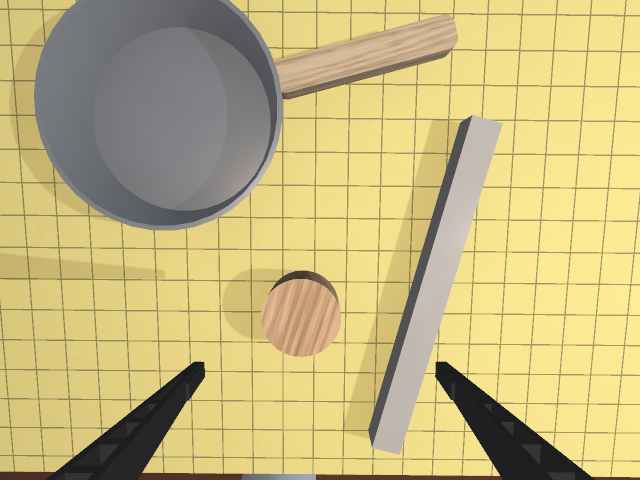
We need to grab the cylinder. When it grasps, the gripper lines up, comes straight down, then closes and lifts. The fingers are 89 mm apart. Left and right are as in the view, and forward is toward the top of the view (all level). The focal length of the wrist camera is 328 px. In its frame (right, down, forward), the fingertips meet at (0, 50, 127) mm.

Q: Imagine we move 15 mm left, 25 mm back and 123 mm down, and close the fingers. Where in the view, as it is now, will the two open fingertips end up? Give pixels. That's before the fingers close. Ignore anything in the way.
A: (242, 321) and (358, 321)

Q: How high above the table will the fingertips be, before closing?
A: 21 mm

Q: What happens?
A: It's held firmly, and lifts cleanly.

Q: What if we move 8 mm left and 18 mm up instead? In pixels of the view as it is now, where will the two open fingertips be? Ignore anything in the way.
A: (161, 395) and (428, 395)

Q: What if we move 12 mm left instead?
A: (172, 369) and (403, 369)
